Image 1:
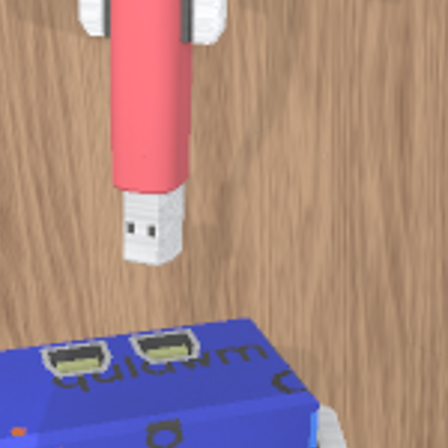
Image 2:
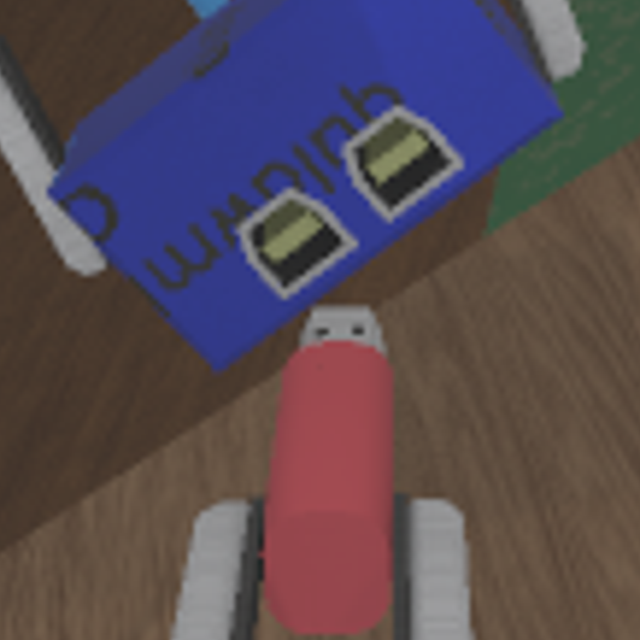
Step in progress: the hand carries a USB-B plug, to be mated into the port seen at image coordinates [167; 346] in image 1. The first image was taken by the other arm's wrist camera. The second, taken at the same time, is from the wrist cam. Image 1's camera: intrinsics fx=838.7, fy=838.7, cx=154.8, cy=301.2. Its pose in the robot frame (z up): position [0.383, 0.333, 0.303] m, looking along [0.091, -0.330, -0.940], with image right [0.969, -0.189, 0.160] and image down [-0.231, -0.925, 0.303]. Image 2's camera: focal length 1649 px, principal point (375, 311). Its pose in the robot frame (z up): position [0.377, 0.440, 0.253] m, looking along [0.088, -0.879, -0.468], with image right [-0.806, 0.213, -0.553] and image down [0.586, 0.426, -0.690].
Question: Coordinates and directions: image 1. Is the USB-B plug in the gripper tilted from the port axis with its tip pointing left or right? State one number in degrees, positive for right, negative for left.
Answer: -2
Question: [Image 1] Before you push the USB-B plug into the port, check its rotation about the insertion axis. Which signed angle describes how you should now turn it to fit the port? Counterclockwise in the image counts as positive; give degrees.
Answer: +37°
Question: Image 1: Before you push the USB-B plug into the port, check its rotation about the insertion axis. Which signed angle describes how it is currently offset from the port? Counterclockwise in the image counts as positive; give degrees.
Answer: -37°
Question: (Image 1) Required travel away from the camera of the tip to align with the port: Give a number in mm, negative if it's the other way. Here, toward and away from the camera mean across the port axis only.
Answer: -7.2
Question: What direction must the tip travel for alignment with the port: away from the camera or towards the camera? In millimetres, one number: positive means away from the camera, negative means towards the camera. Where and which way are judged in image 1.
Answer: -7.2
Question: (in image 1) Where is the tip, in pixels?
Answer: (149, 255)
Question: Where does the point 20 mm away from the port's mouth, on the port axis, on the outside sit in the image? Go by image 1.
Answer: (164, 225)
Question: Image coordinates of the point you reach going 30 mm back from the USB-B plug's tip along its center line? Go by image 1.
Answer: (151, 60)
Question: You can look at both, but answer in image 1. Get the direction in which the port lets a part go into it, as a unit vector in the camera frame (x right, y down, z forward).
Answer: [0.02, 0.91, 0.42]
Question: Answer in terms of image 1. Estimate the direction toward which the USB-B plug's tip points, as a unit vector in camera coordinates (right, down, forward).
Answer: [-0.01, 0.90, 0.43]
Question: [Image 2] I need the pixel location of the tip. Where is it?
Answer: (342, 339)
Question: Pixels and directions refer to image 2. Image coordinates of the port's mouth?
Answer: (292, 240)
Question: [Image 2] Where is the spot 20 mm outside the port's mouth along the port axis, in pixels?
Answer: (288, 322)
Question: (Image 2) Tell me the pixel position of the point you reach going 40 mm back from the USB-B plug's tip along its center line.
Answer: (327, 567)
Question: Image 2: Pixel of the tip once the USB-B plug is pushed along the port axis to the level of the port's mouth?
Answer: (341, 288)
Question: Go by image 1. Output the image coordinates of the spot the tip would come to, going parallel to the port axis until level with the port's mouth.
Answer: (152, 326)
